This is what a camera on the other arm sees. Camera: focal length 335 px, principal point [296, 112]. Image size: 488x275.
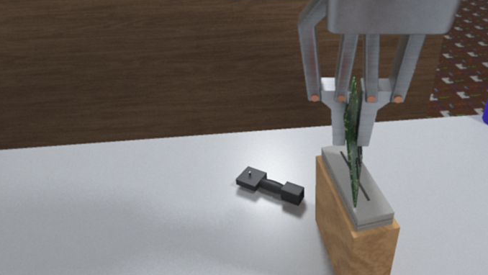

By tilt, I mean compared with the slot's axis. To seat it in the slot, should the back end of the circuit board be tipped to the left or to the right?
right
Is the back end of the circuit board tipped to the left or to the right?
left
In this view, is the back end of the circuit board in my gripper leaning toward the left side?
Yes
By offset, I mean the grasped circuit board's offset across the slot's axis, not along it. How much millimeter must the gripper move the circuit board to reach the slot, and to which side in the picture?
4.1 mm to the left
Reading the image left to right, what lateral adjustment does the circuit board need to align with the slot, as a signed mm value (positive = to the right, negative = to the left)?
-4.1 mm
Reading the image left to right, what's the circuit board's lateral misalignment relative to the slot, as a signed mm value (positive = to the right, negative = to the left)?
+4.1 mm
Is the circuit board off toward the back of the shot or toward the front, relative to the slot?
Toward the front
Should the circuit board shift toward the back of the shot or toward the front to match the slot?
Toward the back
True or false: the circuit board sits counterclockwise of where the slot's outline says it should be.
False.
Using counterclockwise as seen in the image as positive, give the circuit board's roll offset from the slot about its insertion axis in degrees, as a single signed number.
-28
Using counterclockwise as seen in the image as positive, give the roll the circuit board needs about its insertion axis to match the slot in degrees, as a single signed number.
28
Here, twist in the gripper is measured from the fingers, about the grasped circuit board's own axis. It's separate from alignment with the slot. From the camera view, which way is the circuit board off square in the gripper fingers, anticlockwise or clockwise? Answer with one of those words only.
clockwise
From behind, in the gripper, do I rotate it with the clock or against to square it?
against
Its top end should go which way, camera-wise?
Toward the camera.
